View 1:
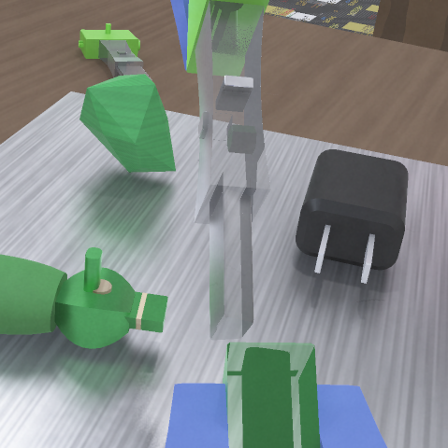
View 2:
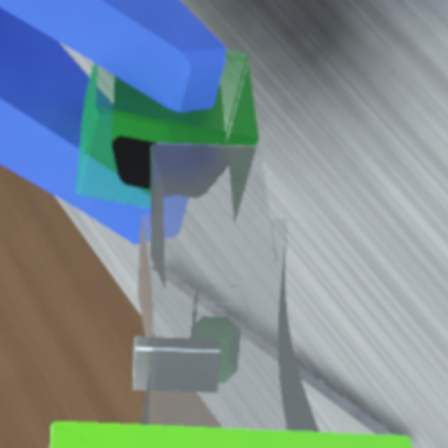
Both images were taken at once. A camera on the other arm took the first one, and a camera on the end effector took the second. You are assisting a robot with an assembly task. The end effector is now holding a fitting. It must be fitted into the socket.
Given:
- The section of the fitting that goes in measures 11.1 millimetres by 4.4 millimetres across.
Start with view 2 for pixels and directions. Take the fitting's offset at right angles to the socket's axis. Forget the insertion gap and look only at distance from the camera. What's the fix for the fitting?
Move it away from the camera.
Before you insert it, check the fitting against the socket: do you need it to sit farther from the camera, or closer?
Farther
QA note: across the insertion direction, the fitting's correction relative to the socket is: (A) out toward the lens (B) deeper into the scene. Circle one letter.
B
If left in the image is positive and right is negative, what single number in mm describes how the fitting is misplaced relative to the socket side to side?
-4.0 mm
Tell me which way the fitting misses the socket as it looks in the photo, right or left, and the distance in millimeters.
Right, 4.0 millimeters
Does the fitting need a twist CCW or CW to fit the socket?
It needs a 10° twist CW.
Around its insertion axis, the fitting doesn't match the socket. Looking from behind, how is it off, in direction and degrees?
Counter-clockwise by 10°
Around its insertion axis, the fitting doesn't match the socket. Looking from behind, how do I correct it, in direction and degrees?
Clockwise by 10°
